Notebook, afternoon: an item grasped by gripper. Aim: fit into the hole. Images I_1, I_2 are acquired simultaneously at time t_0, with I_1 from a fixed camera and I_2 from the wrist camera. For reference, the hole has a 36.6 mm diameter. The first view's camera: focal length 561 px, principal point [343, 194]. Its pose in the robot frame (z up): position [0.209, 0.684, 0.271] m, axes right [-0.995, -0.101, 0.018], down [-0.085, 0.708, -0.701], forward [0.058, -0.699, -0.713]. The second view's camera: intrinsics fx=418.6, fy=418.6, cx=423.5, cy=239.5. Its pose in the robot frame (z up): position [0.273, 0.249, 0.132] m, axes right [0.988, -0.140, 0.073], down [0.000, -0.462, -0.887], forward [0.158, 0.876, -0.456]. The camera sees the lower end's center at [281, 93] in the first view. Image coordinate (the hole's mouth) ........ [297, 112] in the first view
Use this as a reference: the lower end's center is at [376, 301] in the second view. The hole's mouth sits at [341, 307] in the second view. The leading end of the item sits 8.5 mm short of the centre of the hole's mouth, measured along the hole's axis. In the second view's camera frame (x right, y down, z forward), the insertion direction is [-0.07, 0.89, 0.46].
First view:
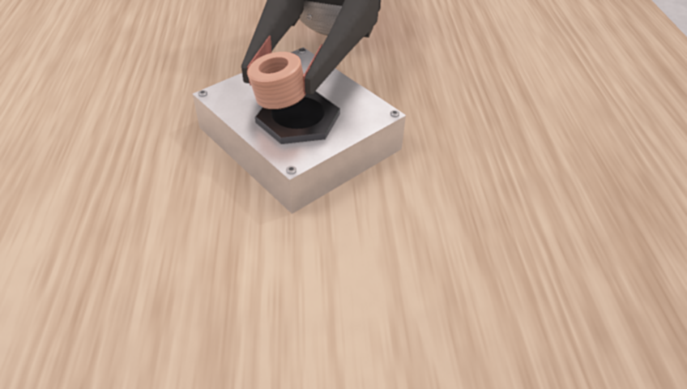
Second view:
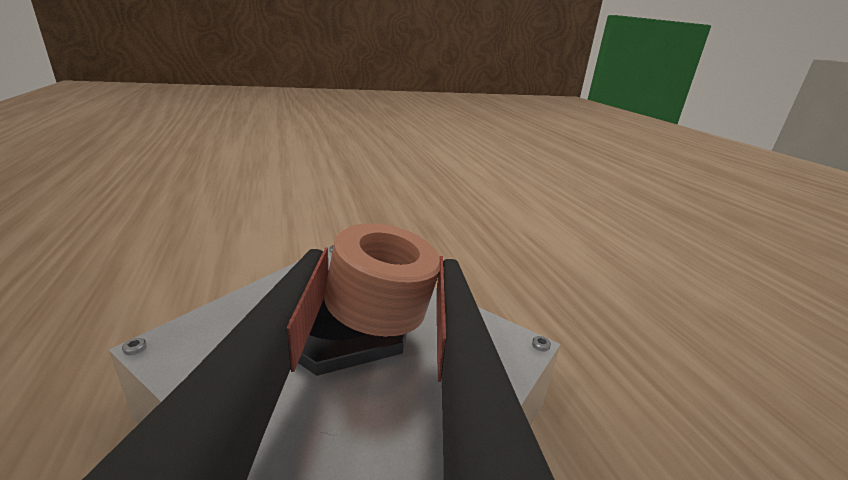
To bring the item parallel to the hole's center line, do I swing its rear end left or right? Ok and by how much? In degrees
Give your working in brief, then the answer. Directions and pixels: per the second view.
Lower end at [376, 301]
20 mm back along its center line: [388, 252]
If it were straight, that would be at [377, 251]
The difference has a component of 11.4 px right
At about 3.04 px/mm, that's 11.4 / 3.04 = 3.8 mm
Its rear end leans asin(3.8 / 20) = 11° that way, so its lower end points left
=> Left, 11°

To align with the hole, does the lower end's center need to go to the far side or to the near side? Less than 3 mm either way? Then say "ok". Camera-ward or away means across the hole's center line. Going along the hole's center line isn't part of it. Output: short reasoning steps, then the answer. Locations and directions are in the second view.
The second view: lower end at [376, 301], hole at [341, 307]
The first view: lower end at [281, 93], hole at [297, 112]
Let g be the gap along the axis, d the offset away from the second view's camera, and s the offset to the right in the second view
s ≈ 12.5 mm
In the second view it looks 1.5 mm out along the axis: 0.8 g + 0.59 d - 0.03 s = 1.5
In the first view it looks 13.2 mm out along the axis: 0.8 g - 0.59 d + 0.11 s = 13.2
Solving: g = 8.6 mm, d = -8.4 mm
=> Far side
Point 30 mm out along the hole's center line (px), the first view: [296, 74]
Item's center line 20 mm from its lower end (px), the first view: [274, 67]
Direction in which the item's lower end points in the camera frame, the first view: [0.17, 0.72, 0.68]
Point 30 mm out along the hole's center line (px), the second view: [339, 235]
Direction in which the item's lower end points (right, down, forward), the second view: [-0.26, 0.86, 0.43]
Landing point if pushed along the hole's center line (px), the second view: [375, 320]
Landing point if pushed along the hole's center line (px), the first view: [282, 103]

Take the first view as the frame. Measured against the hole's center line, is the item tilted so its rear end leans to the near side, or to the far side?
Far side

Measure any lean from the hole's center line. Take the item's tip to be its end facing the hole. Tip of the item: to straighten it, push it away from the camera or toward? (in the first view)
Away

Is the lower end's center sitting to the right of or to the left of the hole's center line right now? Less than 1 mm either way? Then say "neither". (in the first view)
Left

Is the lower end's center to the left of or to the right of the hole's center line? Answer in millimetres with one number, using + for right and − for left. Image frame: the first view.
-10.4

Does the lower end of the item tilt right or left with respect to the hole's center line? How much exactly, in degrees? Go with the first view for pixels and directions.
Right, 10°
